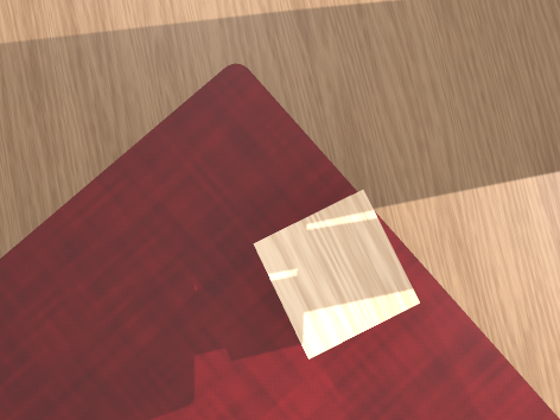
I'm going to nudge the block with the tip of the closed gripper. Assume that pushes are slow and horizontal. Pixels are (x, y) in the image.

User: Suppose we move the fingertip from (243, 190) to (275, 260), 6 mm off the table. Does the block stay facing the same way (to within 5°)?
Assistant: No.
